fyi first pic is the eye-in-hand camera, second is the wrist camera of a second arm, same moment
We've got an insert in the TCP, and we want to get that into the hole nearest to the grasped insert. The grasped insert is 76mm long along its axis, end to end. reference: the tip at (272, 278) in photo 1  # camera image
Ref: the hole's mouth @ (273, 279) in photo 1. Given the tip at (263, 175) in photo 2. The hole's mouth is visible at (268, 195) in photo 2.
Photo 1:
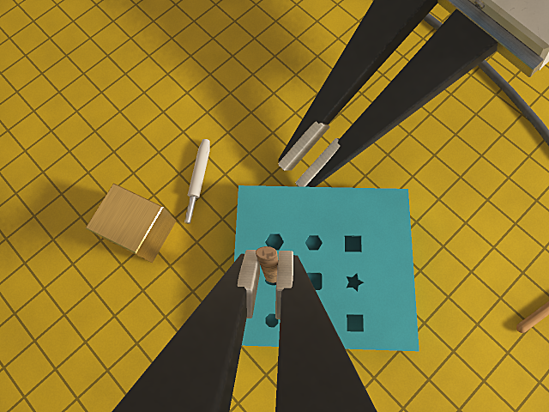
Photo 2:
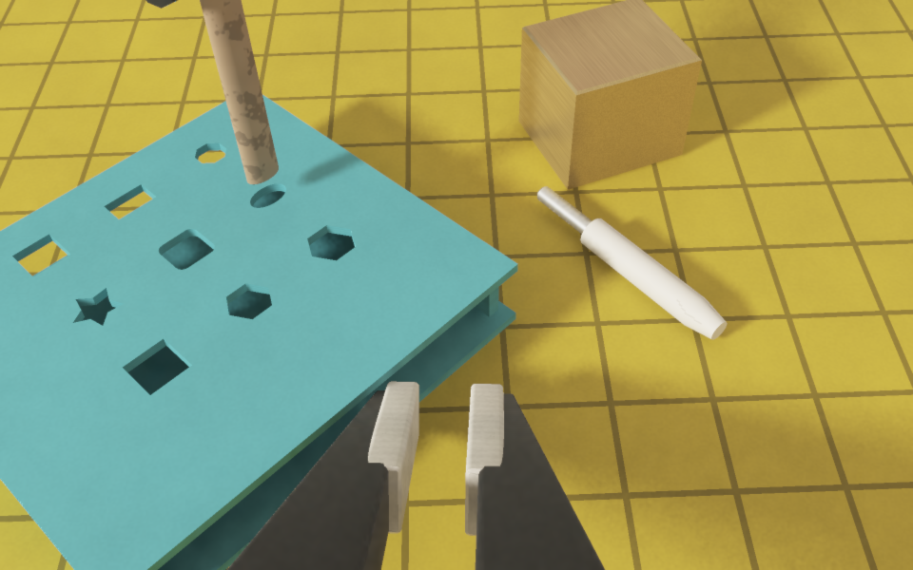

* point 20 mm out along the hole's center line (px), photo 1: (272, 274)
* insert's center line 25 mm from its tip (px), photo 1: (271, 271)
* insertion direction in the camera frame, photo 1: [0.03, 0.30, 0.95]
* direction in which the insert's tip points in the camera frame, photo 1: [0.03, 0.29, 0.96]
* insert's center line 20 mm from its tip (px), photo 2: (245, 102)
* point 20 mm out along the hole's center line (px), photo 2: (251, 127)
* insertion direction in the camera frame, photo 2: [0.02, 0.66, 0.75]
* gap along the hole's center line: 6.4 mm
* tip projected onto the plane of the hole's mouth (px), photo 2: (268, 195)
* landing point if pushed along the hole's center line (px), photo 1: (273, 279)

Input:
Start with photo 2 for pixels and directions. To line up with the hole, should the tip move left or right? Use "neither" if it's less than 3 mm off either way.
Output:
neither
